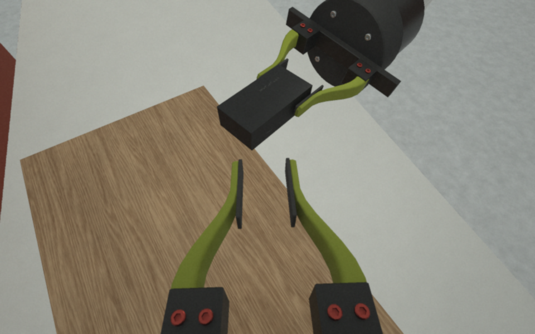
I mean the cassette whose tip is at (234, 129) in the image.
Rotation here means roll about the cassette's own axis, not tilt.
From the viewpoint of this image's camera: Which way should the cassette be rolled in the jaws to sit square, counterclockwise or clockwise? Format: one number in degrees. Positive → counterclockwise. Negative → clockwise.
-7
